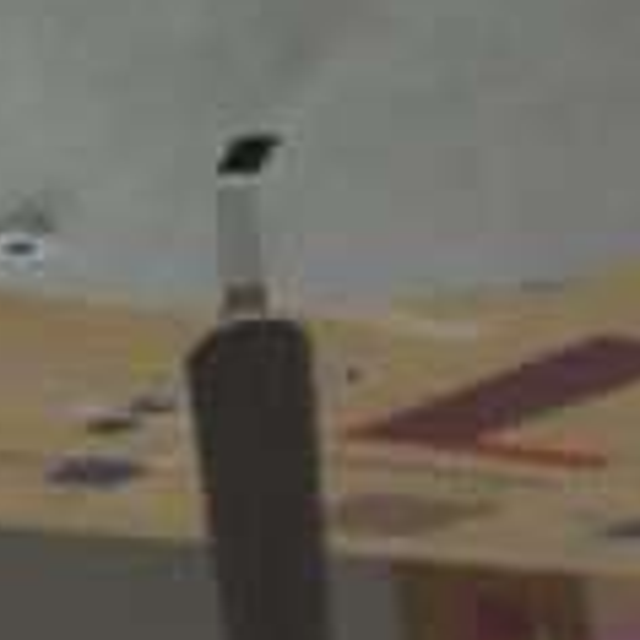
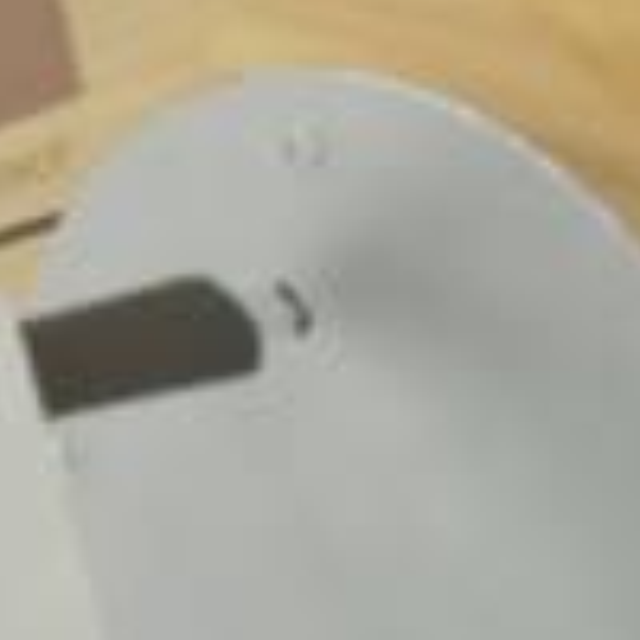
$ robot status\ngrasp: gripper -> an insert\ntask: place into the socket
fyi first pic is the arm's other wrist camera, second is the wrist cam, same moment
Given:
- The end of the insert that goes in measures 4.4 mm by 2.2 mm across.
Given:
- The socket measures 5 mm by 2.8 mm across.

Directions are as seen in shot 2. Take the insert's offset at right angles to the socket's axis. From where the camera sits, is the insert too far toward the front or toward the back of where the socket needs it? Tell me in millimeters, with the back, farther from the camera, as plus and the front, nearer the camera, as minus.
-1.5 mm
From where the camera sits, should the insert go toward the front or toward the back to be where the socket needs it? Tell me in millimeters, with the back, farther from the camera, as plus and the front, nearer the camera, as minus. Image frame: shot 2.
+1.5 mm
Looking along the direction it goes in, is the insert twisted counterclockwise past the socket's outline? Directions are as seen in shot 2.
Yes.
